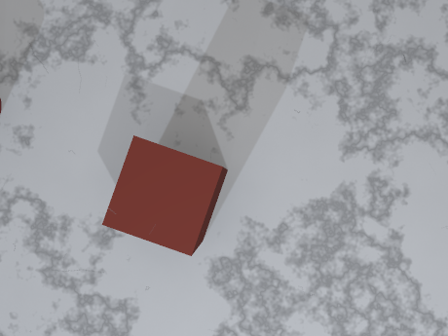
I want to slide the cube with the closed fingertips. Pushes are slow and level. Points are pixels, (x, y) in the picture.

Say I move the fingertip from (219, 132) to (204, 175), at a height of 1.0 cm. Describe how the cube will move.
It slides, and turns clockwise by about 20° (seen from above).
